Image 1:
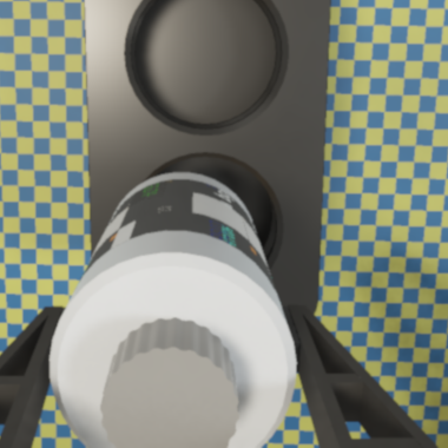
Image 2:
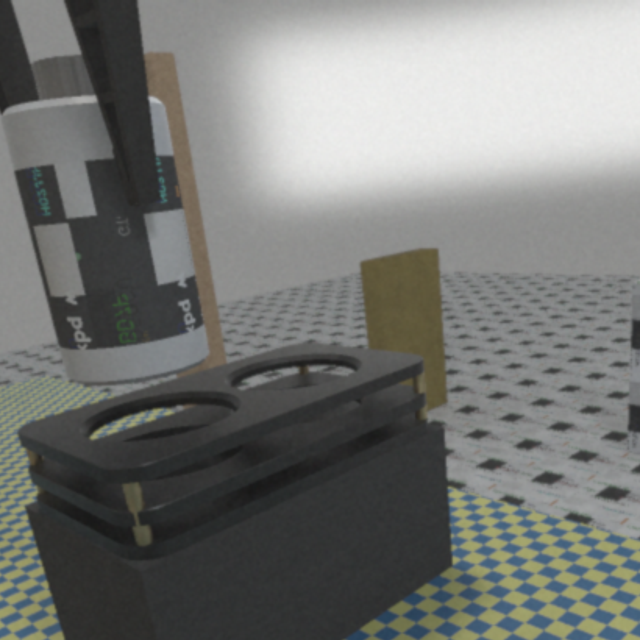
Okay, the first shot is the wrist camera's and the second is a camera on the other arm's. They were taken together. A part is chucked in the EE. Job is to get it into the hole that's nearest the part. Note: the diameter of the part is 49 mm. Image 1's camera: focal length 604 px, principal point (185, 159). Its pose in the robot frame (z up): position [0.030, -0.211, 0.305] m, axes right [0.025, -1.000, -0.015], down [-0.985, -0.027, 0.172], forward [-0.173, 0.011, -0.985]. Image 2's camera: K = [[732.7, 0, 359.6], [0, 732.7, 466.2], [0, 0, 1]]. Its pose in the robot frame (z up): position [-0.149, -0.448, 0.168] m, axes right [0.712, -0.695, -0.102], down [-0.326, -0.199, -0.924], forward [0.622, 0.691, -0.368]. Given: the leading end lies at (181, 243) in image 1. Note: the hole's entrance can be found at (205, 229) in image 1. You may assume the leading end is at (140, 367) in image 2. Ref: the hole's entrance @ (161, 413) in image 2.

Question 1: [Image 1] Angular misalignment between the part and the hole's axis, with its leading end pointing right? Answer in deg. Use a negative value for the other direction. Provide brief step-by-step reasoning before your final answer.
Leading end at (181, 243)
50 mm back along its center line: (177, 305)
If it were straight, that would be at (177, 305)
The difference has a component of 0.0 px left
At about 4.0 px/mm, that's 0.0 / 4.0 = 0.0 mm
Its tail end leans asin(0.0 / 50) = 0° that way
=> 0

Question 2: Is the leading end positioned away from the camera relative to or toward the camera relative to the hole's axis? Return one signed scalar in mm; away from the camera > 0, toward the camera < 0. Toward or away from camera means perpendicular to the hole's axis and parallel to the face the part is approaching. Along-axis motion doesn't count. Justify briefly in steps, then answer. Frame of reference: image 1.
Image 1: leading end at (181, 243), hole at (205, 229)
Image 2: leading end at (140, 367), hole at (161, 413)
Let g be the gap along the axis, d the offset away from image 1's camera, and s the offset to the right in image 1
s ≈ -8.0 mm
In image 1 it looks 4.2 mm out along the axis: 0.29 g + 0.96 d + 0.06 s = 4.2
In image 2 it looks 17.2 mm out along the axis: 0.96 g - 0.12 d - 0.23 s = 17.2
Solving: g = 16.0 mm, d = 0.0 mm
=> 0.0
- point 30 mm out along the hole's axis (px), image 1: (206, 257)
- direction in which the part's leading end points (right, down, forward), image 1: [0.02, -0.17, 0.98]
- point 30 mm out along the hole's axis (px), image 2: (144, 329)
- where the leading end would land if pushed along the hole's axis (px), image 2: (149, 410)
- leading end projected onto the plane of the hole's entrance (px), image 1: (182, 229)

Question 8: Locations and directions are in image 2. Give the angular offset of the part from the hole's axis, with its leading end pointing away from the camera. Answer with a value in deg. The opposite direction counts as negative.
0
